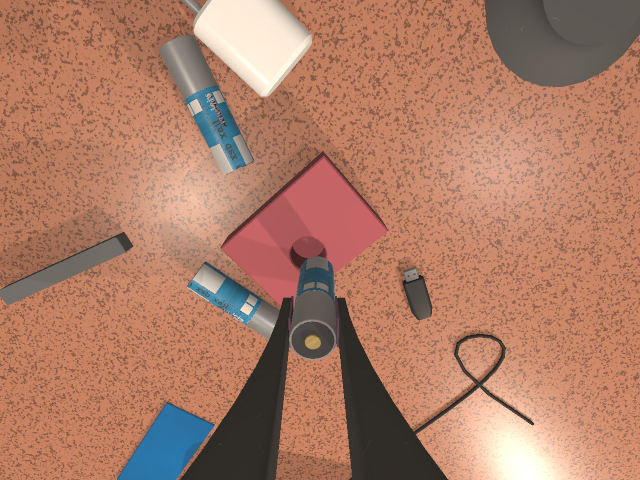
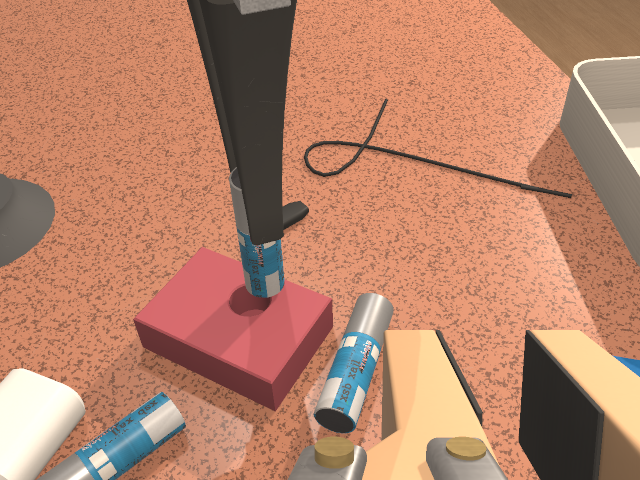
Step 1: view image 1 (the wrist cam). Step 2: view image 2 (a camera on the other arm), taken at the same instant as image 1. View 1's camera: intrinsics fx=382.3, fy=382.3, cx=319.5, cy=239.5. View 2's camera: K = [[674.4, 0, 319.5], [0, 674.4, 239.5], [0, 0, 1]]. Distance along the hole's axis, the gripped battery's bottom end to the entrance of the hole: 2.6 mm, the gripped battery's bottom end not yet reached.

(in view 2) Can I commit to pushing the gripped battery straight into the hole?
No. Shift the gripped battery 8.1 mm left and 6.1 mm to the near side. Then slide it straight in.
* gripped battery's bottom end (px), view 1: (316, 271)
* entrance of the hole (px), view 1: (308, 254)
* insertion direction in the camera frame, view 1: [-0.01, -0.33, 0.94]
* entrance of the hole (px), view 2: (249, 299)
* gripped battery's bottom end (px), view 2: (265, 283)
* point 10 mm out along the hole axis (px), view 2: (247, 284)
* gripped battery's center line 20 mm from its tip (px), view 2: (261, 253)
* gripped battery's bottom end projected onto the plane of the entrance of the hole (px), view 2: (265, 286)
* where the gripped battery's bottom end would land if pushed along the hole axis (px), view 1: (316, 269)
